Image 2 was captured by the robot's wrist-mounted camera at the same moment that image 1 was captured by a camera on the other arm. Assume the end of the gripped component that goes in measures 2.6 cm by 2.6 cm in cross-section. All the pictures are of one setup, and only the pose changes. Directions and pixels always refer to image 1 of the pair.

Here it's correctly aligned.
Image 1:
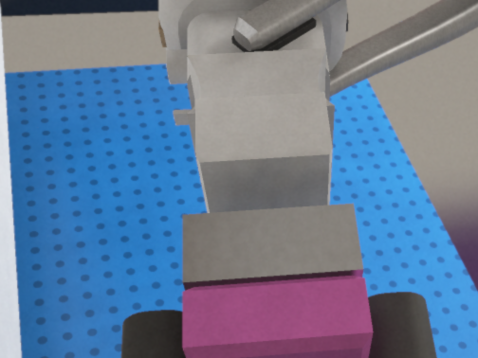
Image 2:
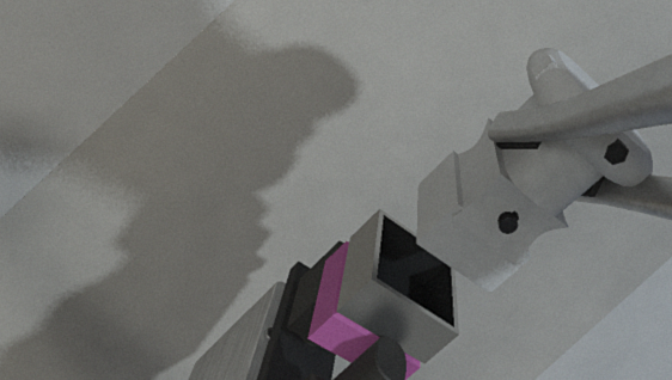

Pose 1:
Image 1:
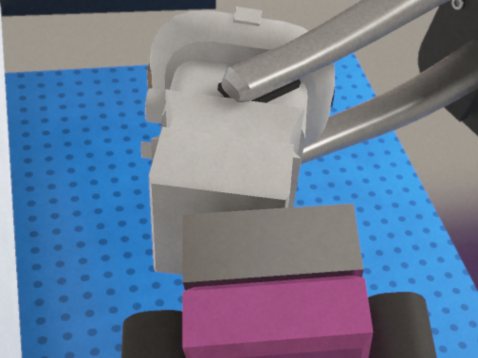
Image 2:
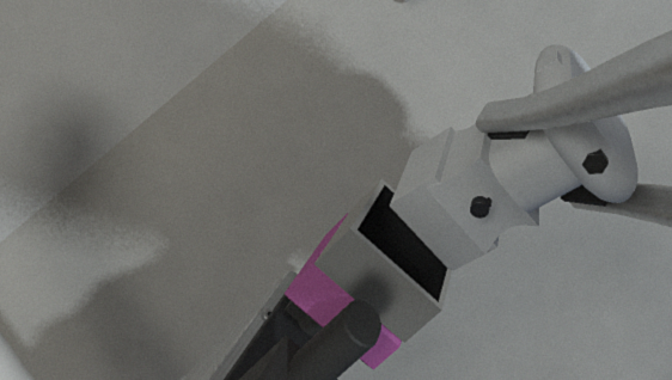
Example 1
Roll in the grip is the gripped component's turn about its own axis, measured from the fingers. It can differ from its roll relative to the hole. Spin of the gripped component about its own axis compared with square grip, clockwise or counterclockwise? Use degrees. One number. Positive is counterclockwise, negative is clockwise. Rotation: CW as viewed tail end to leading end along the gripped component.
-7
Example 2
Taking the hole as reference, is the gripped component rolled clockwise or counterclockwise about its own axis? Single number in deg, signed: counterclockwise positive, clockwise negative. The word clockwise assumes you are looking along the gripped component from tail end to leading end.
7
